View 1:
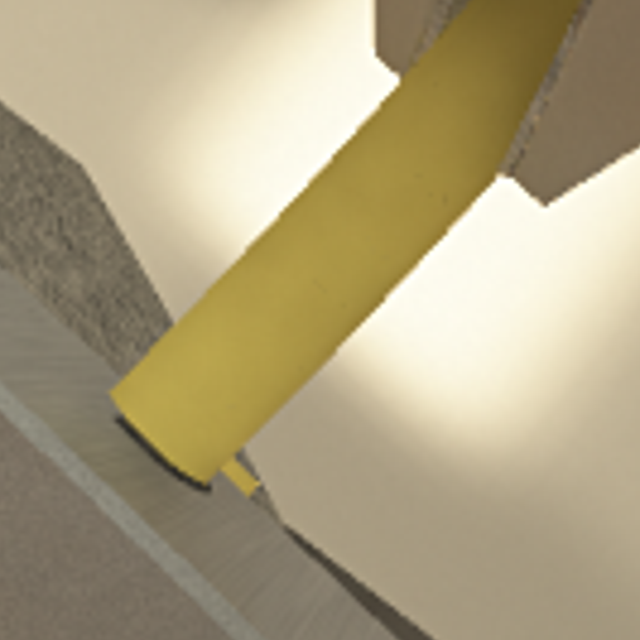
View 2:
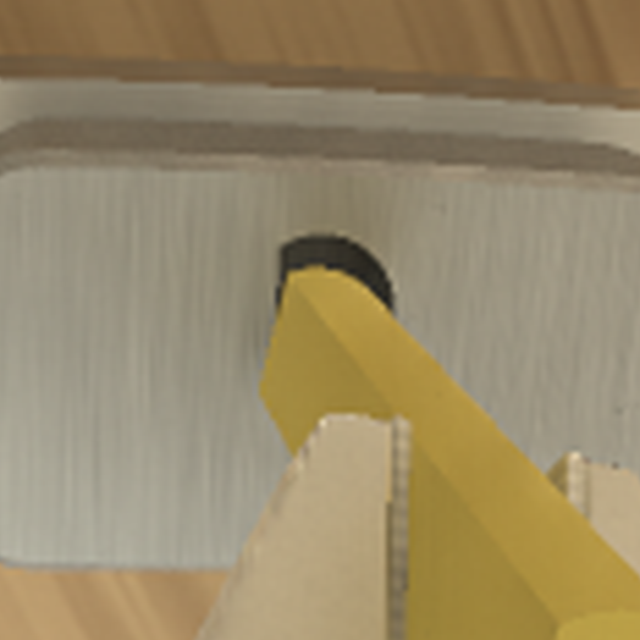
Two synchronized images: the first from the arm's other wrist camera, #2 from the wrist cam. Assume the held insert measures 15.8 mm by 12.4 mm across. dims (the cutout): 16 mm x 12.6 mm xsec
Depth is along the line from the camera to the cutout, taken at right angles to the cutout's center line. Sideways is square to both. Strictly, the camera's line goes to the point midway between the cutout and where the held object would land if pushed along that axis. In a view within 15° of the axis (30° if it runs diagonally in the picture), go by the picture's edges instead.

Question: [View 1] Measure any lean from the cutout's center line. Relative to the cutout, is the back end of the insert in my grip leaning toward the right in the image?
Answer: Yes

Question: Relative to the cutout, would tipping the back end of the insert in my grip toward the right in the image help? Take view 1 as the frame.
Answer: No

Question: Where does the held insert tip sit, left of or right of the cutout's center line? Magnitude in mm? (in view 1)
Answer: left, 1.1 mm

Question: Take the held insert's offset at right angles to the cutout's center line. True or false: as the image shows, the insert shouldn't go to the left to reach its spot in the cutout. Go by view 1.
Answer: True

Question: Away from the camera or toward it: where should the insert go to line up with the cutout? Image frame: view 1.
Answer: Away from it

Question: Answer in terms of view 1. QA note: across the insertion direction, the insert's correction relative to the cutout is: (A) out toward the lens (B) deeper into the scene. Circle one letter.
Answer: B

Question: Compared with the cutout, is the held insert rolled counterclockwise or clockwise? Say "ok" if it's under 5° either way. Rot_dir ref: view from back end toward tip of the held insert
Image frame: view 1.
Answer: clockwise

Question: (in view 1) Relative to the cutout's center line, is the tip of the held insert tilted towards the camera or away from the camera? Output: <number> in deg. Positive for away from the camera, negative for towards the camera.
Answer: 0

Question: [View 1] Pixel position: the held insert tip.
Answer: (157, 429)

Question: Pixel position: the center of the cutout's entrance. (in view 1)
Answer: (157, 443)

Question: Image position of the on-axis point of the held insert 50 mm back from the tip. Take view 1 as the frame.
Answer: (479, 85)

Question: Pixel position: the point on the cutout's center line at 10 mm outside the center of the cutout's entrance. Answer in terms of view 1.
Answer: (217, 375)

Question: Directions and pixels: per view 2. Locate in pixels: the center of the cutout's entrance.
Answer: (319, 308)

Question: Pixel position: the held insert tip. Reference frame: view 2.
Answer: (313, 341)

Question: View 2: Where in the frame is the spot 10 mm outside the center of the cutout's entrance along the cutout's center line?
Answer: (331, 332)

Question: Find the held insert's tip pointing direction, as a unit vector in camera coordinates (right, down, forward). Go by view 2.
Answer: [-0.28, -0.34, 0.89]

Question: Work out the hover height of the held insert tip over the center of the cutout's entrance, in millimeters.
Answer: 1.7 mm

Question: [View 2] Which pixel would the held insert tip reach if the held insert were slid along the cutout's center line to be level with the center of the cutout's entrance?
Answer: (311, 337)

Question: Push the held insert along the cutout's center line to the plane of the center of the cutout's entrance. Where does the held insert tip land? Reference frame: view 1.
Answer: (146, 441)

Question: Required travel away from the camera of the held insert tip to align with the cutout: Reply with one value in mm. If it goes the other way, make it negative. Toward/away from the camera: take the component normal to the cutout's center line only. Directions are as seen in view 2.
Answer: -2.5
